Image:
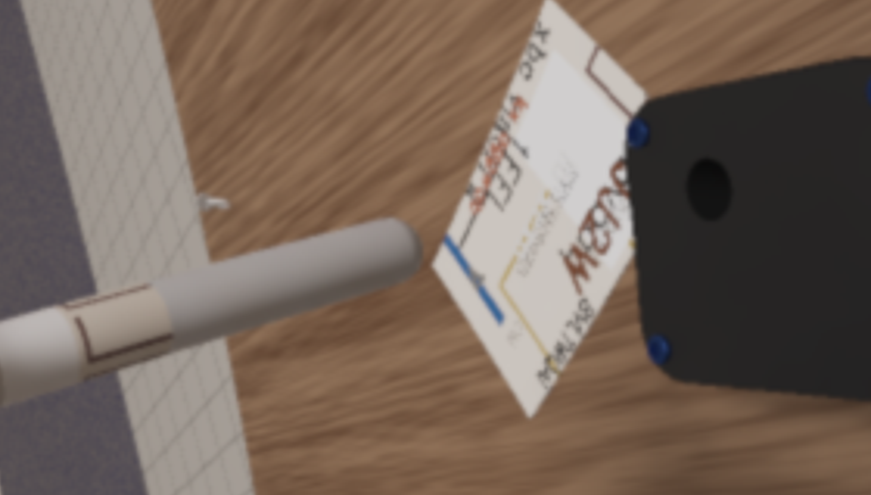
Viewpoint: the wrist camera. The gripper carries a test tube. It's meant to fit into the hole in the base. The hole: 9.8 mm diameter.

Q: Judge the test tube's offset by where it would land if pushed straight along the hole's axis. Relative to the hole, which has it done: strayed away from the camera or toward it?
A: away

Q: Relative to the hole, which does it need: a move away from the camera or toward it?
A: toward

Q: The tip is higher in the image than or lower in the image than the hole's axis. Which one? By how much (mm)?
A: Lower, 5 mm

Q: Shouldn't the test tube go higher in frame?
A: Yes

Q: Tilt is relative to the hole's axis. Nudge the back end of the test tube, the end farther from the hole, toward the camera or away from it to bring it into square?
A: Away from it

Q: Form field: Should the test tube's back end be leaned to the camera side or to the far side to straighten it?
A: The back end should be leaned 8° to the far side.

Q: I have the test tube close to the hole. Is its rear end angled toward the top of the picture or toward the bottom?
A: Bottom

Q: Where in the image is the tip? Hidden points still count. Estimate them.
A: [413, 245]

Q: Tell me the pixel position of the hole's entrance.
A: [708, 189]

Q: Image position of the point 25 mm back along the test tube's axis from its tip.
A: [259, 288]

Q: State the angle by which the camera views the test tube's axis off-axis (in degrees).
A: 49 degrees

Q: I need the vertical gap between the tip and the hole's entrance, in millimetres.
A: 55 mm

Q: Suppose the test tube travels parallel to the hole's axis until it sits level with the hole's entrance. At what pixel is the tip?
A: [689, 223]

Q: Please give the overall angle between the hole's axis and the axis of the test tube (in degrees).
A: 11 degrees
